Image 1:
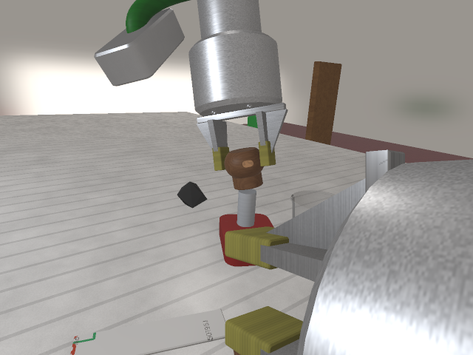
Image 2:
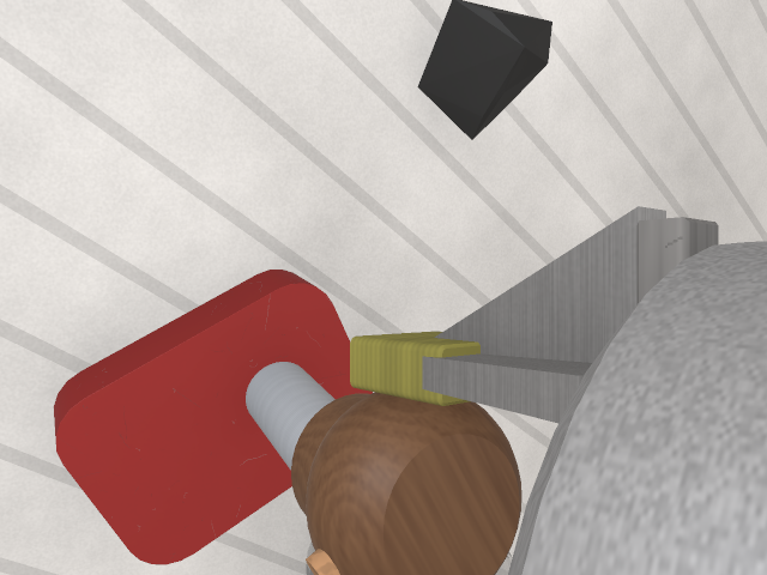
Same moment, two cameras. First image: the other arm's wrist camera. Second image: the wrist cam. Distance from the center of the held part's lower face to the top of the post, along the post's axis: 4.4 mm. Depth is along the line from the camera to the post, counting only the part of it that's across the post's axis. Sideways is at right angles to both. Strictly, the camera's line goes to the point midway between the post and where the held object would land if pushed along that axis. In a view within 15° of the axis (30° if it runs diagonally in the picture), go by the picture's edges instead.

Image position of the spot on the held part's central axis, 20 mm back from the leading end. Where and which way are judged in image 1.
(245, 165)

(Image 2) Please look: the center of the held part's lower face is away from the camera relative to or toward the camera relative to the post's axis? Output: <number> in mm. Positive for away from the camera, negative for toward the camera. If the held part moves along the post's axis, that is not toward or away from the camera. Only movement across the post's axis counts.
1.8

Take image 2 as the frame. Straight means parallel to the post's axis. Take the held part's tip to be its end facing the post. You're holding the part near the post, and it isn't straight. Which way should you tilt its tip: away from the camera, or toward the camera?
toward

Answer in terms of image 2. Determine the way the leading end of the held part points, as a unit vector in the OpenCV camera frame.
[-0.48, 0.00, 0.88]

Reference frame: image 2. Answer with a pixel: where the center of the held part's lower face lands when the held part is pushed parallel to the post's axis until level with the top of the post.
(346, 452)

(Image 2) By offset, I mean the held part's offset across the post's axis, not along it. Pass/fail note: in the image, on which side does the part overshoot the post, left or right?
Right

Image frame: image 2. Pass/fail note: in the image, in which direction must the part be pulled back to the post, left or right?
Left

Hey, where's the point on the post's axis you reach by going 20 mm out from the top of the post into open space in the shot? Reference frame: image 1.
(248, 170)

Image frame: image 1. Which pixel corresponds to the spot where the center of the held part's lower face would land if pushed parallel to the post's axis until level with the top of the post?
(248, 189)

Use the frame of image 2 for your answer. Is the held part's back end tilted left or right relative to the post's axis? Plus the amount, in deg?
9 degrees right

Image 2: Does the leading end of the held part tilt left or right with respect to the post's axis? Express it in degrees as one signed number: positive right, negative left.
-9

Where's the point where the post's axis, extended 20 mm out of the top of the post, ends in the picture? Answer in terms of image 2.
(378, 506)

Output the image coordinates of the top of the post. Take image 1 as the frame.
(247, 190)

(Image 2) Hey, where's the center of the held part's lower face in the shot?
(356, 462)

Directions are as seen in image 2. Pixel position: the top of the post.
(333, 455)

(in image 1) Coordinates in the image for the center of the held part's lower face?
(248, 185)

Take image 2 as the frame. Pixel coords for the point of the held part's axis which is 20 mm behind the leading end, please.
(407, 490)
